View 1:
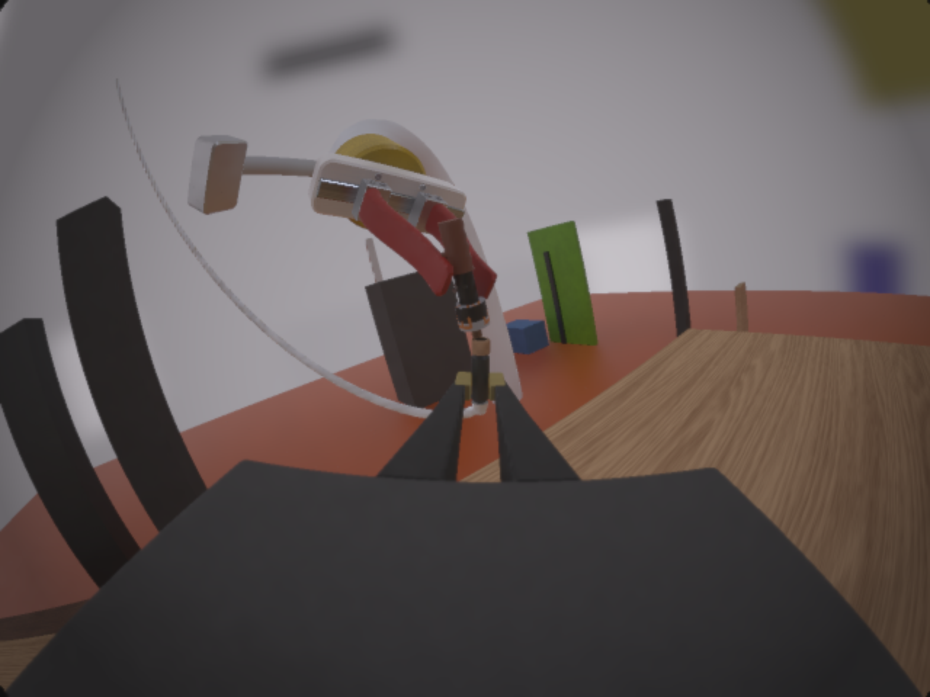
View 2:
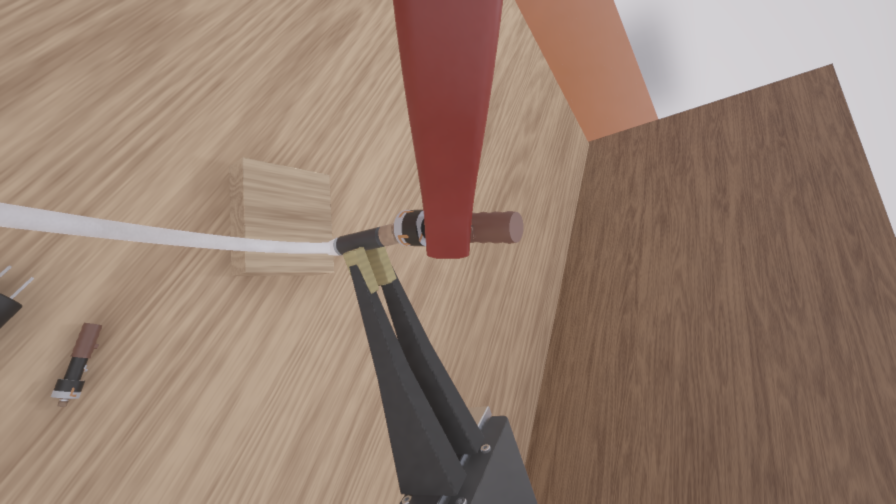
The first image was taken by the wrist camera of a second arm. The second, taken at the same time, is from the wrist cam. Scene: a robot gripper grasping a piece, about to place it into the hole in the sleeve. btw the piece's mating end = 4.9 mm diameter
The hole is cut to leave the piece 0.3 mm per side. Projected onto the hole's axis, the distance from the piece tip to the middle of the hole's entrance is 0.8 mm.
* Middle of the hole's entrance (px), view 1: (480, 339)
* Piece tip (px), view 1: (477, 336)
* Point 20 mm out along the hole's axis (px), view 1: (481, 296)
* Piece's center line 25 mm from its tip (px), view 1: (465, 286)
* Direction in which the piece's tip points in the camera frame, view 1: [0.22, 0.89, 0.40]
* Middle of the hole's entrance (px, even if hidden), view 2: (397, 232)
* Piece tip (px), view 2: (395, 228)
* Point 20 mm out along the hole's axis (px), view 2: (439, 223)
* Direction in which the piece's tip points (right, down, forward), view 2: [-0.81, -0.03, 0.59]
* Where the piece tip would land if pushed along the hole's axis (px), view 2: (394, 228)
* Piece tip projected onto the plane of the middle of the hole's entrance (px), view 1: (477, 337)

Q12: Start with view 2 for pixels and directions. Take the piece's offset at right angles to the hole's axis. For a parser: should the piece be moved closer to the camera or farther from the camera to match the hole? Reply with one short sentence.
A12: It should be moved farther from the camera.

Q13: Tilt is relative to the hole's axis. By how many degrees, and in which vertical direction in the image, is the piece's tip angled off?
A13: 10° up

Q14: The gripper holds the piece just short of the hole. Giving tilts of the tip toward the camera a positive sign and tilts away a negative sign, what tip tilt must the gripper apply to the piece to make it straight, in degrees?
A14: +12°

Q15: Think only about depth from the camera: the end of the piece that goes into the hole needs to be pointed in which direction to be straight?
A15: Toward the camera
